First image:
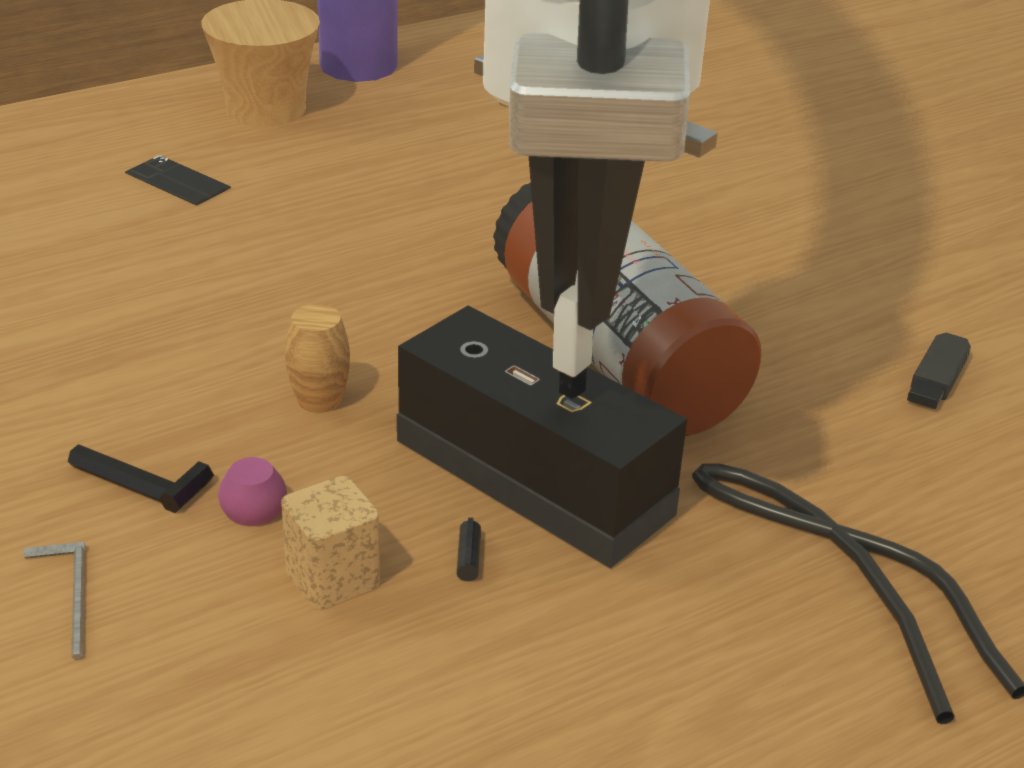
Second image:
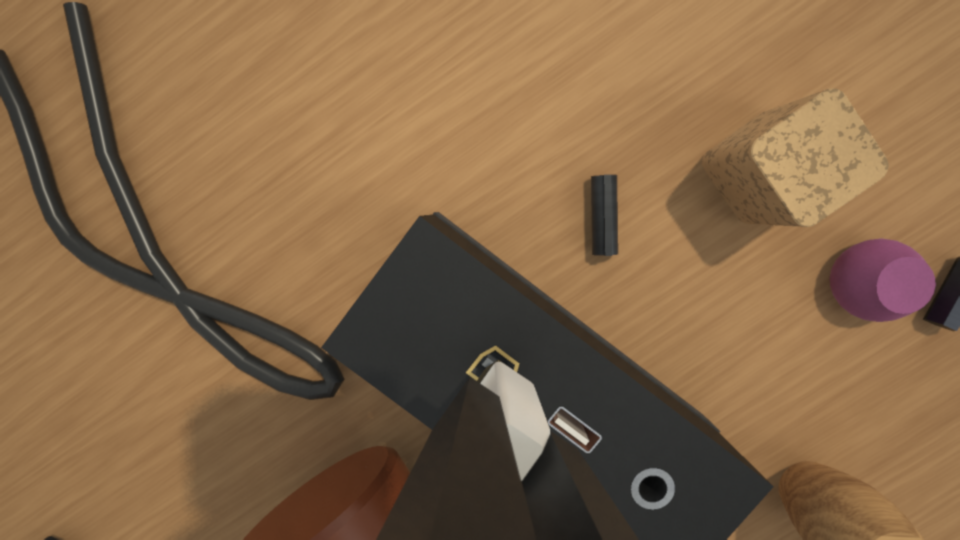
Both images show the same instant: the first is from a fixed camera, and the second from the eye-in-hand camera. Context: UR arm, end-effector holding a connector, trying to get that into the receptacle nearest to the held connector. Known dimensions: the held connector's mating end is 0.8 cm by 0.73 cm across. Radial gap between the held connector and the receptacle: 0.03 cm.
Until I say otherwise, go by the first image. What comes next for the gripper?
Swing the connector's rear end 2° to the far side, pivoting on its tip. Twist it 3° clockwise, as seen from its rear end. Move the connector 0.8 mm right and 0.8 mm to the near side. Then guide it straight in.
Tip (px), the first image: (571, 391)
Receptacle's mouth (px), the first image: (572, 402)
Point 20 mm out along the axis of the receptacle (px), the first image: (575, 357)
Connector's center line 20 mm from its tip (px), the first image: (572, 347)
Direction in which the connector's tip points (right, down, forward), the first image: [-0.01, 0.79, 0.62]
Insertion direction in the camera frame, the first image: [-0.04, 0.81, 0.59]
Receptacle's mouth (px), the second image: (495, 370)
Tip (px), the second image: (498, 378)
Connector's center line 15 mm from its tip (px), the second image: (501, 398)
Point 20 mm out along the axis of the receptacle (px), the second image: (495, 398)
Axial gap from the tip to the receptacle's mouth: 4.3 mm
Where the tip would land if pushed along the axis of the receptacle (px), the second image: (498, 373)
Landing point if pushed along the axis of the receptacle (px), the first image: (570, 400)
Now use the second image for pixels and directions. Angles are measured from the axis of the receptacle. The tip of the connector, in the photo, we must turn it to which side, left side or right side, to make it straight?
right
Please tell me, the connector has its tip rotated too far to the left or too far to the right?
Too far to the left.
